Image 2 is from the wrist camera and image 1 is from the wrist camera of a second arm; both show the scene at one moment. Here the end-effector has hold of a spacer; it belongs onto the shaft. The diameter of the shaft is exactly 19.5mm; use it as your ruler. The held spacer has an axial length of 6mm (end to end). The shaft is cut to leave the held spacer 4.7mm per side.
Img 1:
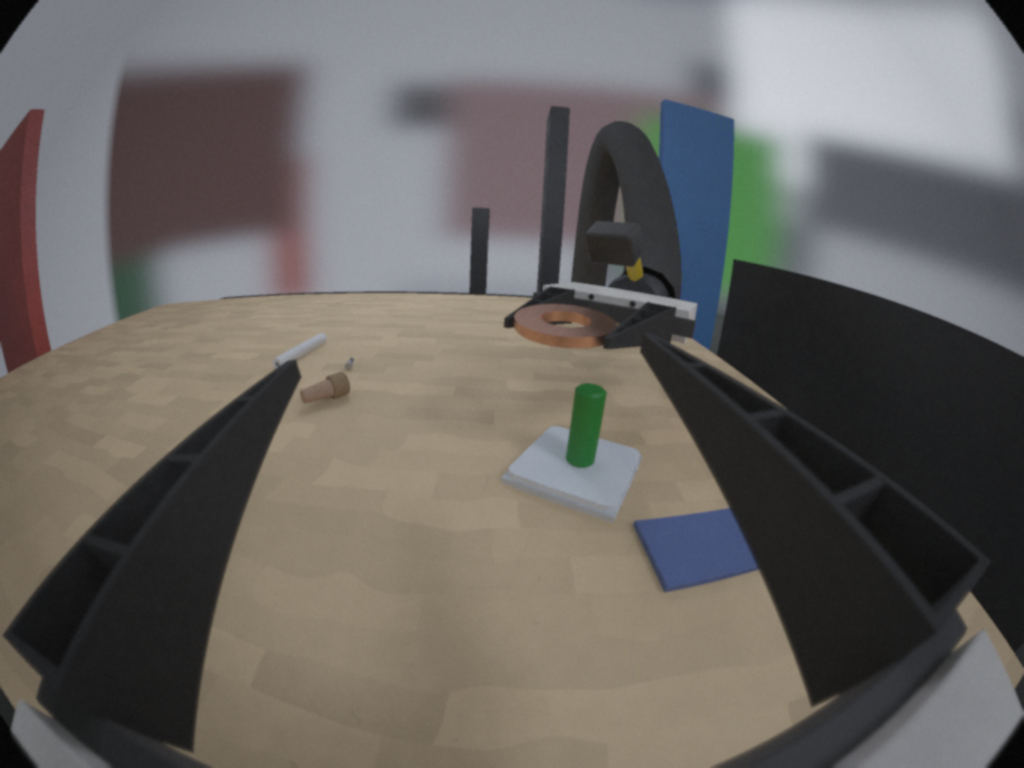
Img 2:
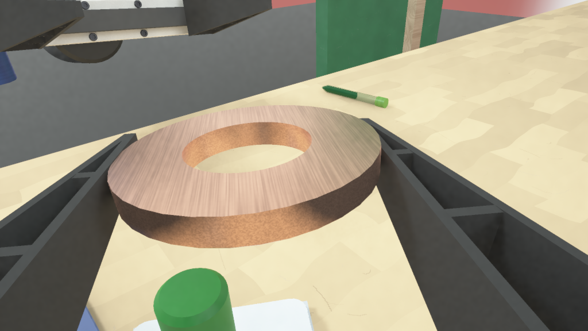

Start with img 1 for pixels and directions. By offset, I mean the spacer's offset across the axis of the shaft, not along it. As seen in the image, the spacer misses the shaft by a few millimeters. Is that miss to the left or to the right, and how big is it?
To the left, 19.6 mm

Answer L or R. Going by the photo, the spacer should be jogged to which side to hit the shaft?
R

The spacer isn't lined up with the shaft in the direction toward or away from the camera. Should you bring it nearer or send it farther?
Nearer

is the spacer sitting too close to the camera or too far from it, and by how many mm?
too far from the camera, 2.8 mm

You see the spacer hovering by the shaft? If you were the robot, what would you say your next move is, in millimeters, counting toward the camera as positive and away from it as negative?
+2.8 mm

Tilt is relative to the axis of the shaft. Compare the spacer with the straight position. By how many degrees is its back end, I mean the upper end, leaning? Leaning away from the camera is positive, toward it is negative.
-5.7°
